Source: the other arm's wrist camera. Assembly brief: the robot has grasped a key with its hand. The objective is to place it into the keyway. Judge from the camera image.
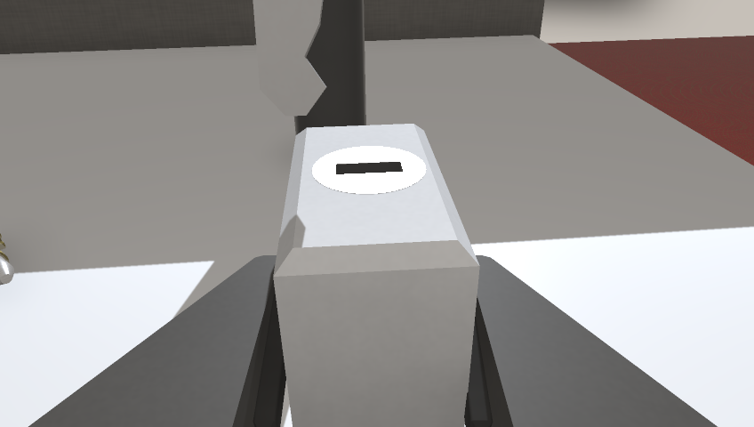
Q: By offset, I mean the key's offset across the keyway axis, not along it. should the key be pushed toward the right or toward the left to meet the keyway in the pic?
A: toward the right
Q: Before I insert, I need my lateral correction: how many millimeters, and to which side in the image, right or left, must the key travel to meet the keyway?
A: 8.0 mm, right
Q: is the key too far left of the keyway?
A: yes
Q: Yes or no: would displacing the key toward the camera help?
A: Yes
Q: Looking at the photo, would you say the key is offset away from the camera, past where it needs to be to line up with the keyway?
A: Yes
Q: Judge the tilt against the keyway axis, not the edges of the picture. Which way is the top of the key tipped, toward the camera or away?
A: away
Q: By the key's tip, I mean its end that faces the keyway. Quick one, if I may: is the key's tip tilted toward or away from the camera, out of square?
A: Toward
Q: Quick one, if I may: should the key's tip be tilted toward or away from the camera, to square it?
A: Away
